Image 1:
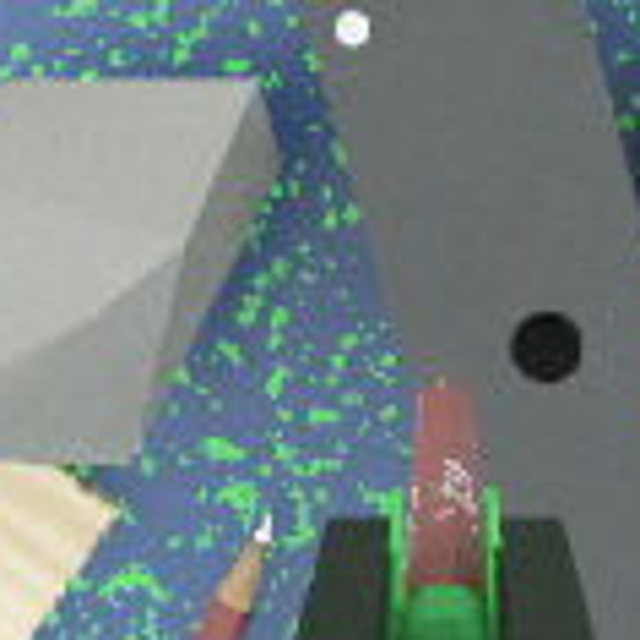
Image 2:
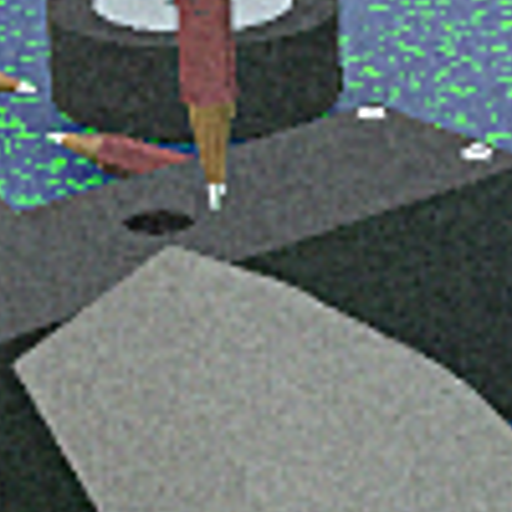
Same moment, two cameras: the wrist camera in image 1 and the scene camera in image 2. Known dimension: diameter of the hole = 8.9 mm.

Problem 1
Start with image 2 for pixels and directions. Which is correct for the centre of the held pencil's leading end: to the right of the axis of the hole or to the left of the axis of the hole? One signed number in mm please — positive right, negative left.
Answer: 7

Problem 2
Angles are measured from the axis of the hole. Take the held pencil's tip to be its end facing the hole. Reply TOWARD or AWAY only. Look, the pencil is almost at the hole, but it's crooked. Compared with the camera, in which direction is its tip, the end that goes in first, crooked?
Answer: TOWARD

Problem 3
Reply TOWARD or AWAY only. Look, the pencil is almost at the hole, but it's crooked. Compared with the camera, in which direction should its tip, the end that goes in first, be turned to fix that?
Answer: AWAY

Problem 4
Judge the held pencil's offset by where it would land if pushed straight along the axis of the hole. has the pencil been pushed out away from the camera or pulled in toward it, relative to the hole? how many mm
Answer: pulled in toward the camera, 10 mm

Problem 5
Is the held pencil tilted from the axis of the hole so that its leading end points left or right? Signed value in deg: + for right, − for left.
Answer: 1

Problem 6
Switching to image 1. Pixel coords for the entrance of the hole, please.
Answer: x=547, y=348

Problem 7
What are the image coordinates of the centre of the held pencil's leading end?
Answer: x=444, y=381

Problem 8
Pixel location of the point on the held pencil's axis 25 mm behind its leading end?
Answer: x=444, y=435

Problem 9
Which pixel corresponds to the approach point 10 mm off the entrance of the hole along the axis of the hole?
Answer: x=548, y=366

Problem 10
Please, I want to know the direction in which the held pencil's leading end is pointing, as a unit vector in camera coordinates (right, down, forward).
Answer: [0.00, -0.18, 0.98]

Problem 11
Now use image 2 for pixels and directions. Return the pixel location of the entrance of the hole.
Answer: x=159, y=221

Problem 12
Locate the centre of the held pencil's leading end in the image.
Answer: x=216, y=209

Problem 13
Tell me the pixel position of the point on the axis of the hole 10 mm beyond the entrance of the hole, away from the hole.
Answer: x=155, y=149

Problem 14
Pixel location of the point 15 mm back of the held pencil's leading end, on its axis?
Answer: x=209, y=97

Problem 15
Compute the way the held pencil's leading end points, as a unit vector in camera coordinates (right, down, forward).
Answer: [-0.01, 0.92, 0.39]

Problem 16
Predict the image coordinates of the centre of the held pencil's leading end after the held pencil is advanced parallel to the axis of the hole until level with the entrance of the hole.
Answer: x=218, y=248

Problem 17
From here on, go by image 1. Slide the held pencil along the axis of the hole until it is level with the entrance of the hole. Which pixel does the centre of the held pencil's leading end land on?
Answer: x=446, y=371
